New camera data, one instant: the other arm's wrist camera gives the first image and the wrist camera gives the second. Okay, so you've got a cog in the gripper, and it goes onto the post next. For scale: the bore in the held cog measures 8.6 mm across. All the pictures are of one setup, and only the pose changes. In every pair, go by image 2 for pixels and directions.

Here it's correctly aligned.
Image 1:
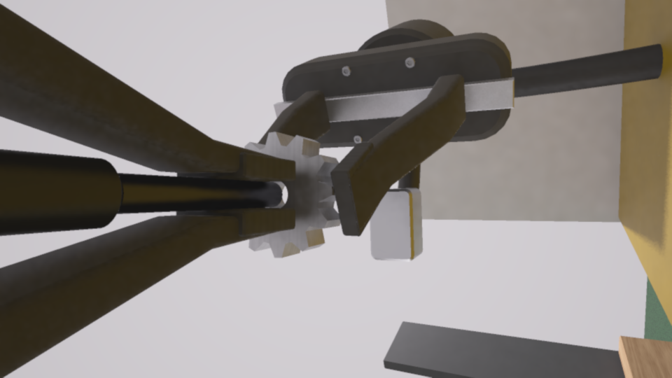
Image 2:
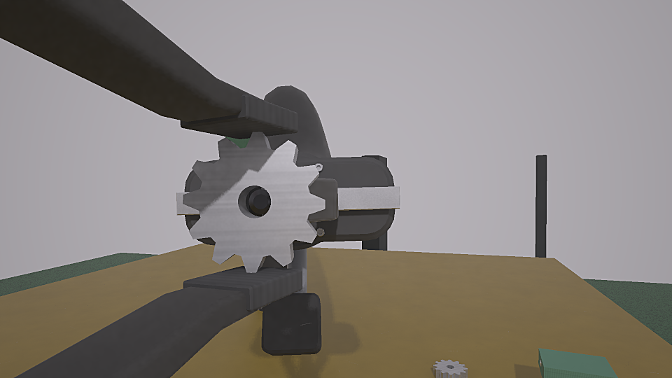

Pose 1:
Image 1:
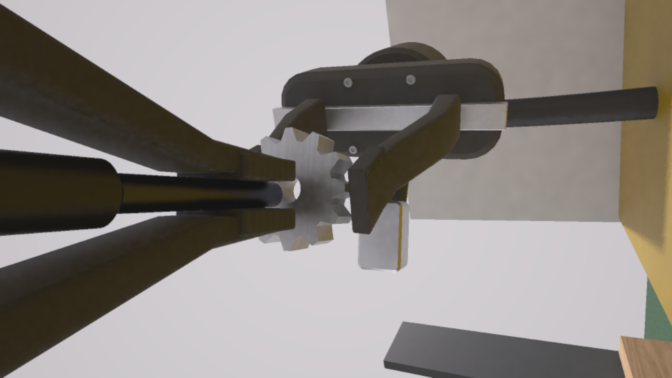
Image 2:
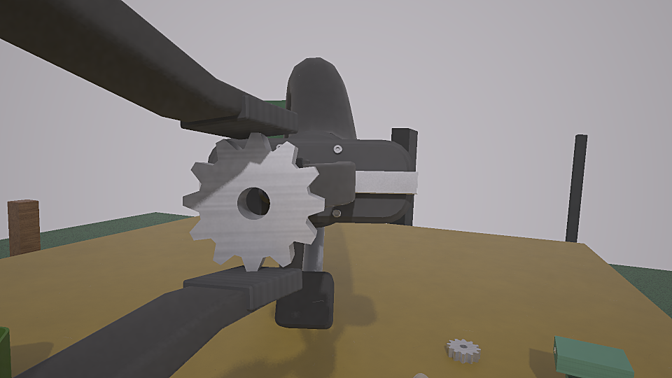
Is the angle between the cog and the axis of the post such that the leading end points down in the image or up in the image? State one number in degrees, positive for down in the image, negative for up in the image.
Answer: 0

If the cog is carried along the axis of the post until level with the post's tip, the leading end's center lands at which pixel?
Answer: (263, 199)

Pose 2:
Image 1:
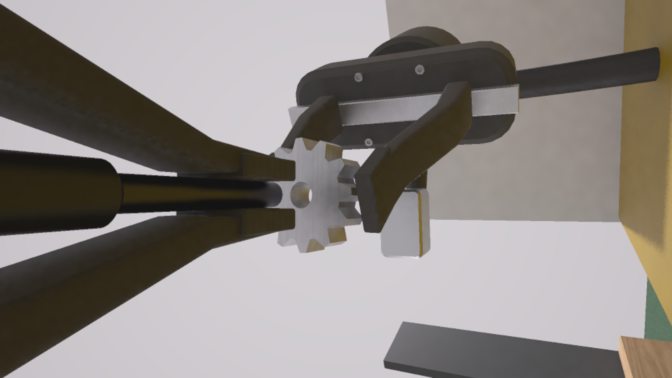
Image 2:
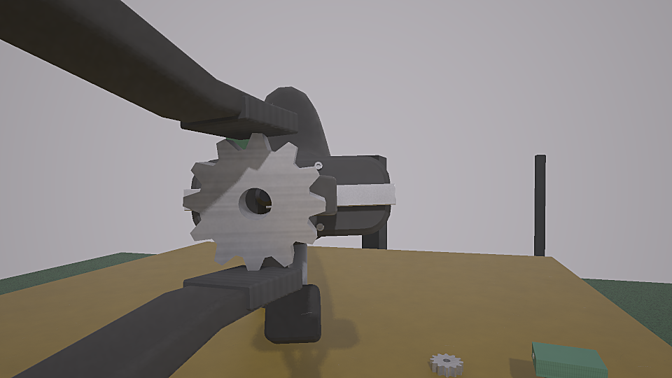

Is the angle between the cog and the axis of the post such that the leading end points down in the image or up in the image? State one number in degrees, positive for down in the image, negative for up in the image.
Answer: -7

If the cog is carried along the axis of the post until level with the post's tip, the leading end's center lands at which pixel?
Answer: (266, 199)
